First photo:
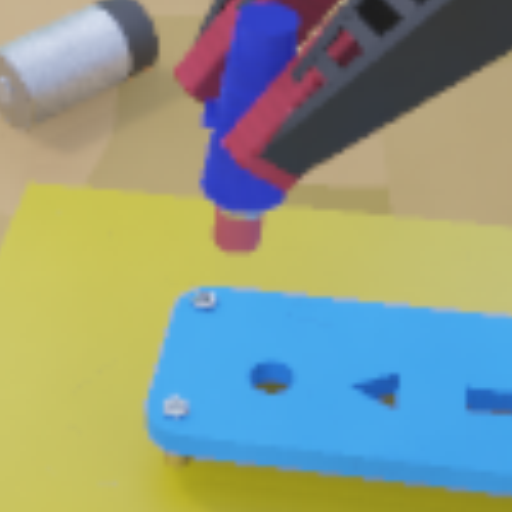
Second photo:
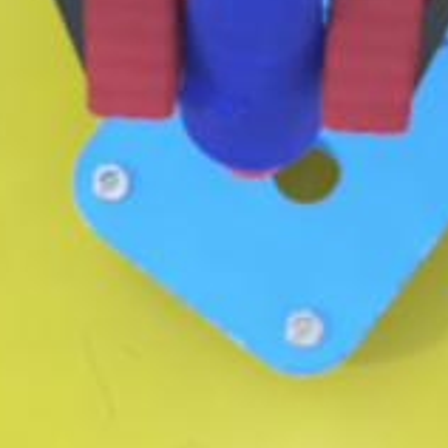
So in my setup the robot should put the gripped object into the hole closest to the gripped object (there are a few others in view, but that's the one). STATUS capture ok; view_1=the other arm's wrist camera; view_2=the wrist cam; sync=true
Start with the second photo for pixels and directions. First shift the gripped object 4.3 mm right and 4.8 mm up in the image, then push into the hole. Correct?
No. Swing the gripped object's top 4° left and 5° down in the image, pivoting on its tip. Then make that move, and guide it straight in.
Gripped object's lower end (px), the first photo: (236, 239)
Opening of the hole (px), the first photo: (272, 377)
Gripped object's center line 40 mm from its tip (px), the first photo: (265, 34)
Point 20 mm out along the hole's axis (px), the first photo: (273, 289)
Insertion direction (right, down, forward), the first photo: [0.03, 0.78, 0.62]
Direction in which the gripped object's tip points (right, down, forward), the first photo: [-0.08, 0.76, 0.65]
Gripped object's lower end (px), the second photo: (252, 141)
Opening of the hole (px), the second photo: (306, 169)
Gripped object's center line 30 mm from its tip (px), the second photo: (254, 6)
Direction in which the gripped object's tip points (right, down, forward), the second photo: [0.01, 0.09, 1.00]
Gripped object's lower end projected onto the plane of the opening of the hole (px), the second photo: (269, 211)
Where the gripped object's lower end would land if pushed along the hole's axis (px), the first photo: (236, 371)
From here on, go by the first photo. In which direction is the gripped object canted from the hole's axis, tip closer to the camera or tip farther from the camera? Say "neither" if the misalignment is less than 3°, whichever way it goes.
neither
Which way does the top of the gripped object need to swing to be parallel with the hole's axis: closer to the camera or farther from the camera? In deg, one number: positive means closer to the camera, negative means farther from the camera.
-1
